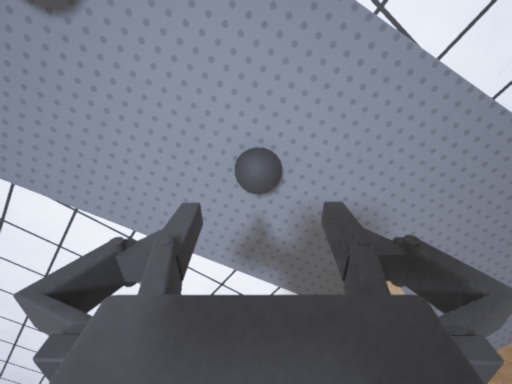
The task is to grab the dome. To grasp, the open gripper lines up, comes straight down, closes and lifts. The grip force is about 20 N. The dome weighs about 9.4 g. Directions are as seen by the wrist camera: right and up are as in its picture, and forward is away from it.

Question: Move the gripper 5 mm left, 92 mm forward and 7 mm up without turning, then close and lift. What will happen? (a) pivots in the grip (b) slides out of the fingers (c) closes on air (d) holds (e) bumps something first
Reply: b

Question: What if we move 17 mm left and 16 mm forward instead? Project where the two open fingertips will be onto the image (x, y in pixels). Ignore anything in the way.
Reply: (175, 211) and (279, 210)

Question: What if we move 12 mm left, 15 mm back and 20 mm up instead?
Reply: (161, 162) and (302, 160)

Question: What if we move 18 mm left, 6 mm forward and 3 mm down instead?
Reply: (166, 219) and (279, 218)

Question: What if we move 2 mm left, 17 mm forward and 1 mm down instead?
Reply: (205, 213) and (309, 212)
